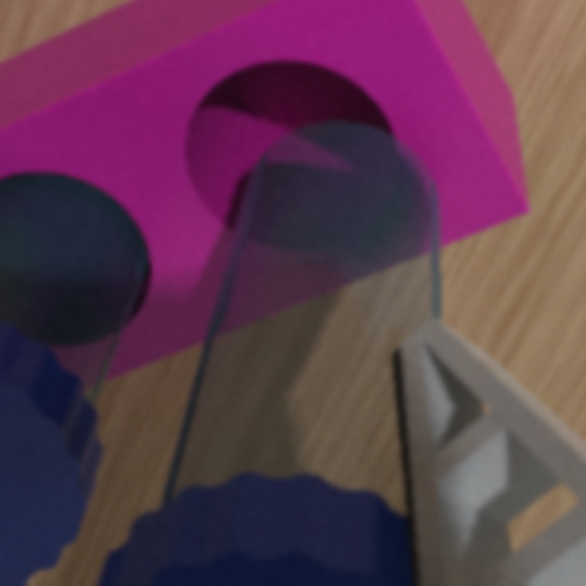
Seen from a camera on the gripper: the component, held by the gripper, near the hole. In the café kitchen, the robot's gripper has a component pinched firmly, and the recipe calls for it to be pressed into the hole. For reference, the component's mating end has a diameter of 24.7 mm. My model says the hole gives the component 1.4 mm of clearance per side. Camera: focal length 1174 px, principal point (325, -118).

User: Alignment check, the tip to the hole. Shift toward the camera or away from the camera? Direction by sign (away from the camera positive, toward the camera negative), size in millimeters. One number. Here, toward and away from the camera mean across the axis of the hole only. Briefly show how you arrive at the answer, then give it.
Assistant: Tip at (342, 205), hole at (290, 157)
Gap along the axis ≈ 2.2 mm
Pushed straight in, it lands at (343, 195)
Its miss has a component of 28.1 px away from the camera
Scale that way ≈ 6.86 px/mm
Offset = 28.1 / 6.86 = 4.1 mm
Answer: -4.1
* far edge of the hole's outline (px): (276, 248)
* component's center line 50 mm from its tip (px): (303, 524)
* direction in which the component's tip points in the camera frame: [0.08, -0.28, 0.96]
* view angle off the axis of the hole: 31°
